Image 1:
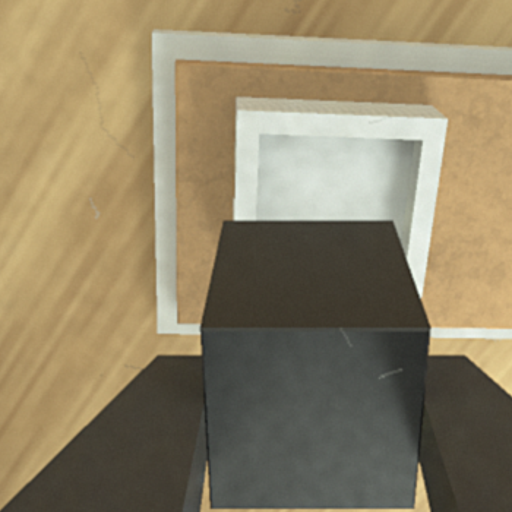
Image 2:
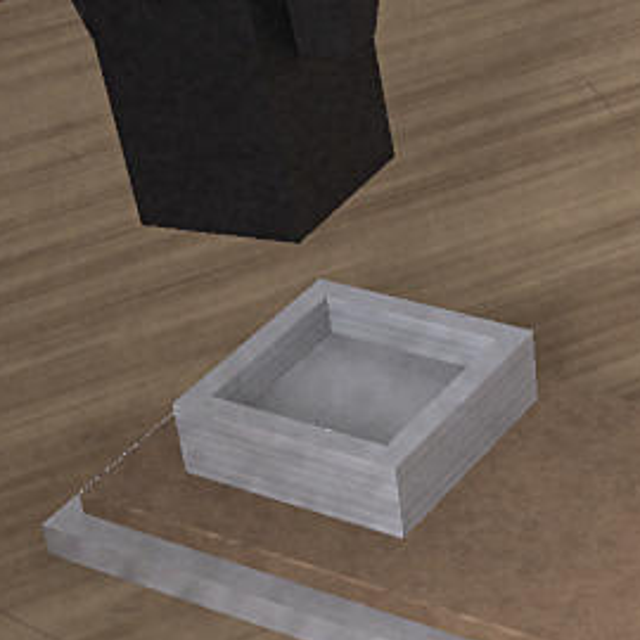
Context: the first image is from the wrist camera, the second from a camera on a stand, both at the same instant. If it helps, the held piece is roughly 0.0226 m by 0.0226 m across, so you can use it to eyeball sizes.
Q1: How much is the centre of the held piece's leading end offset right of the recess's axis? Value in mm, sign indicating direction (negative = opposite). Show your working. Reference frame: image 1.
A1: Leading end at (307, 296), recess at (335, 215)
Gap along the axis ≈ 25.2 mm
Pushed straight in, it lands at (292, 233)
Its miss has a component of 45.8 px left
Scale that way ≈ 5.96 px/mm
Offset = 45.8 / 5.96 = 7.7 mm
So: -7.7

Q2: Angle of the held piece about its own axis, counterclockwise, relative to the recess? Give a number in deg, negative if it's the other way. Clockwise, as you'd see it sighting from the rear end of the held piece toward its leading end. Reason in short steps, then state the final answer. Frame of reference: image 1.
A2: Across its leading end, its midline runs from (226, 296) to (388, 296)
Matched to the recess, that would run from (226, 292) to (387, 300)
So it's rolled about 3° counterclockwise
So: 3

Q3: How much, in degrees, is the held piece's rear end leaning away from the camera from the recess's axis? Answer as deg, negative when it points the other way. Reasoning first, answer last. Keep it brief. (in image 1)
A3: Leading end at (307, 296)
30 mm back along its center line: (313, 415)
If it were straight, that would be at (335, 416)
The difference has a component of 5.8 px closer to the camera
At about 7.86 px/mm, that's 5.8 / 7.86 = 0.7 mm
Its rear end leans asin(0.7 / 30) = 1° that way, so its leading end points farther from the camera
So: -1

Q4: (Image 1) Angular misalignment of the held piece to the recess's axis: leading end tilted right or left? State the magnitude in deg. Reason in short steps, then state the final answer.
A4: Leading end at (307, 296)
30 mm back along its center line: (313, 415)
If it were straight, that would be at (335, 416)
The difference has a component of 20.5 px left
At about 9.41 px/mm, that's 20.5 / 9.41 = 2.2 mm
Its rear end leans asin(2.2 / 30) = 4° that way, so its leading end points right
So: 4 degrees right
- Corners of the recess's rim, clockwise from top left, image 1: (259, 133), (423, 140), (403, 289), (253, 286)
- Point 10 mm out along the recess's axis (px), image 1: (343, 237)
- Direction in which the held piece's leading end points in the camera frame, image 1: [0.00, -0.45, 0.89]
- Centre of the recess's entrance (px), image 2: (354, 367)
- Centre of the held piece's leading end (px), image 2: (269, 192)
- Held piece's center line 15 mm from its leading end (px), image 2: (244, 75)
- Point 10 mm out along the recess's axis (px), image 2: (346, 299)
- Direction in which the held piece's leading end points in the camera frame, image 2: [0.15, 0.80, 0.59]
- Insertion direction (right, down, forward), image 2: [0.09, 0.78, 0.62]
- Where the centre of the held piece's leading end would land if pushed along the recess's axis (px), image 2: (296, 367)
